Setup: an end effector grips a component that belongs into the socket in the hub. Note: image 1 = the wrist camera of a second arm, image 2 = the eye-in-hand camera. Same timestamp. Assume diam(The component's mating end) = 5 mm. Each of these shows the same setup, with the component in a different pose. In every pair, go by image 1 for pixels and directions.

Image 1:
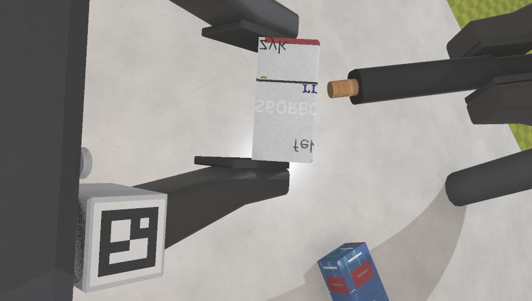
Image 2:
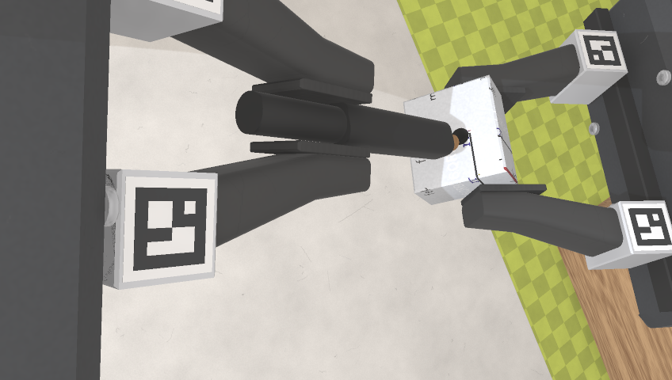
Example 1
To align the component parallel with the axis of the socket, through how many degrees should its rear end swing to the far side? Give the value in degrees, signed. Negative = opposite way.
-16

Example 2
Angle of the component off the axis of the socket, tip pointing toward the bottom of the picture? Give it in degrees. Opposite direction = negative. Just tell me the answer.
9
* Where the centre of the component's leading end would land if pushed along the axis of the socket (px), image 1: [314, 89]
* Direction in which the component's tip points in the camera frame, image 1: [-0.97, 0.14, -0.21]
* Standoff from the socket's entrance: 5 mm

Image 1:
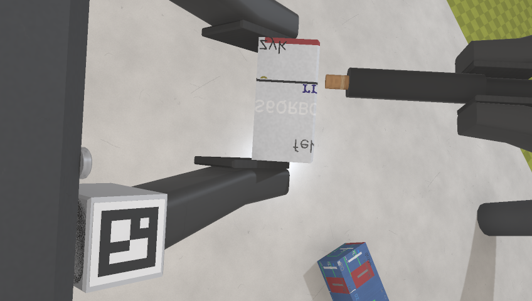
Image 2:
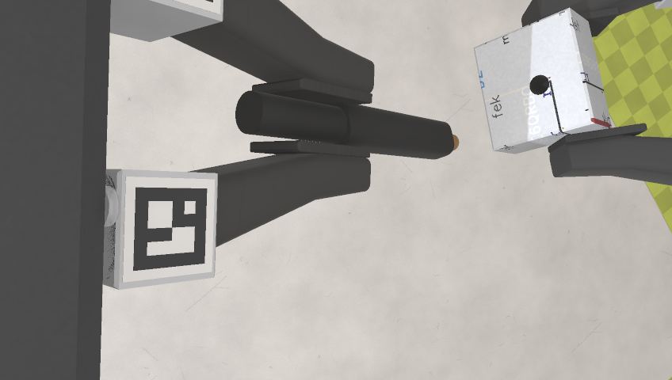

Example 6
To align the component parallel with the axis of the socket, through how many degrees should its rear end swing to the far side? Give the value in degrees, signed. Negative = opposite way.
0

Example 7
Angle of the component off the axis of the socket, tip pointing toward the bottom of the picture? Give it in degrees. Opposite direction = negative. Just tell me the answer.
0
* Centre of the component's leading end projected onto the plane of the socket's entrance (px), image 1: [310, 80]
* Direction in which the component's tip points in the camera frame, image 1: [-1.00, -0.06, 0.04]
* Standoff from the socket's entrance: 5 mm

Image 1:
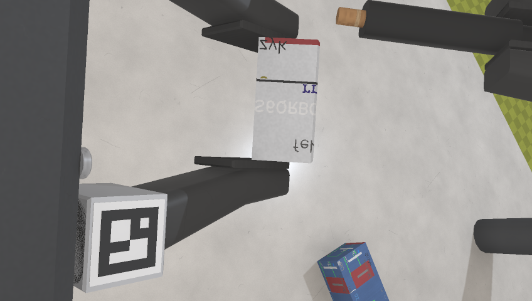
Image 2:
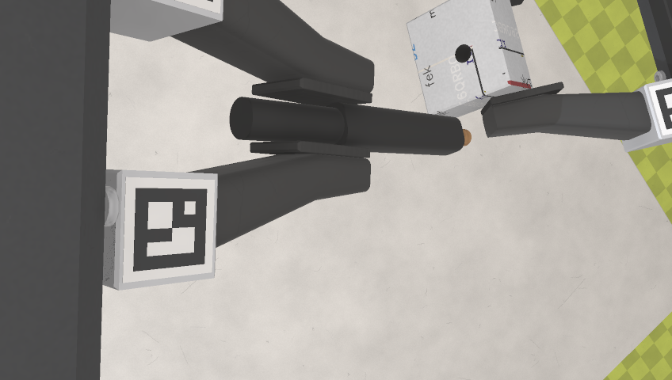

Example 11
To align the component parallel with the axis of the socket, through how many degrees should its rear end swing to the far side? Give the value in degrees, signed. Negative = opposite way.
-3

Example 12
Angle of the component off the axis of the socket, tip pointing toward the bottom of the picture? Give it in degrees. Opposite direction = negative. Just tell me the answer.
-4
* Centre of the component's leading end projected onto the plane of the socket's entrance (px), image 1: [318, 14]
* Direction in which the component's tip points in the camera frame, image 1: [-0.99, -0.12, -0.03]
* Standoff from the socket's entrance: 6 mm

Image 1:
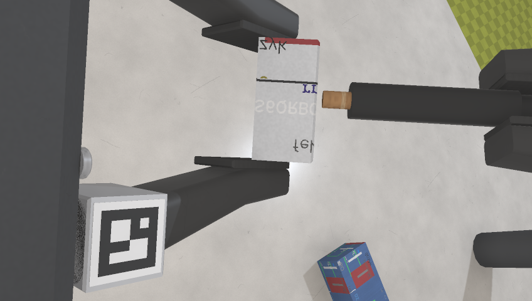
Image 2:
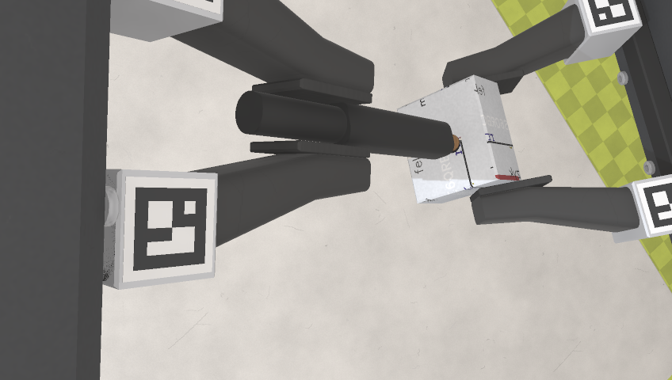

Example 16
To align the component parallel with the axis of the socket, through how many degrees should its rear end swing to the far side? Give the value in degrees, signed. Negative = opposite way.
0

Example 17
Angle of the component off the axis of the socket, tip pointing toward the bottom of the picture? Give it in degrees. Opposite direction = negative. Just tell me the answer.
0
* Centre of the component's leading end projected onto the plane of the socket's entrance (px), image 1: [314, 98]
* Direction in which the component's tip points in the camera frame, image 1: [-1.00, -0.06, 0.04]
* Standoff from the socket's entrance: 2 mm

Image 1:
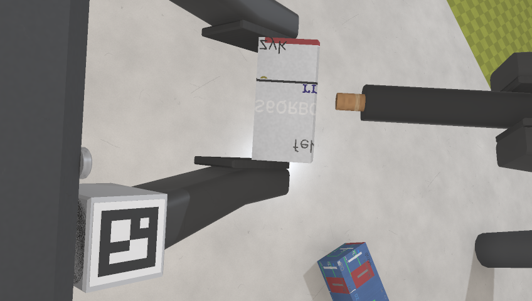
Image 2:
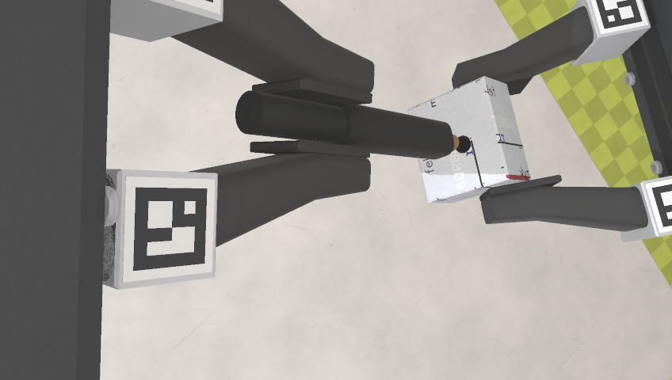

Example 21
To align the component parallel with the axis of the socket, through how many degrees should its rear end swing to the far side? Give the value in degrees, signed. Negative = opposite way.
0

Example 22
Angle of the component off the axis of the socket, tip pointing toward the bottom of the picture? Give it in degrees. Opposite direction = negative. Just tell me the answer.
0
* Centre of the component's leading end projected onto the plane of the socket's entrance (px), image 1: [314, 100]
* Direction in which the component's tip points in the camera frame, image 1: [-1.00, -0.06, 0.04]
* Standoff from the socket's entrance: 6 mm

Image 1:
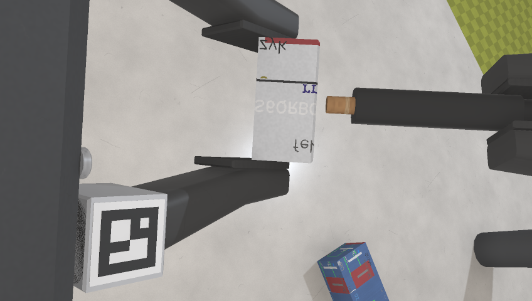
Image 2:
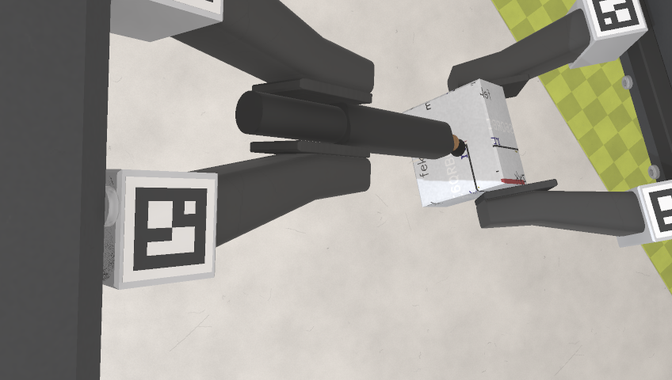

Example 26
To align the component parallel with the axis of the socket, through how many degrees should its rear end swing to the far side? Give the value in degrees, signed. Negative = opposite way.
0

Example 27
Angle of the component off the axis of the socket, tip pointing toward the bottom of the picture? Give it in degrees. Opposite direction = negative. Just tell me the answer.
0
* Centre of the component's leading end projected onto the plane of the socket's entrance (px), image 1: [314, 103]
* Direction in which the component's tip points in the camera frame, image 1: [-1.00, -0.05, 0.04]
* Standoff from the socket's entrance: 4 mm
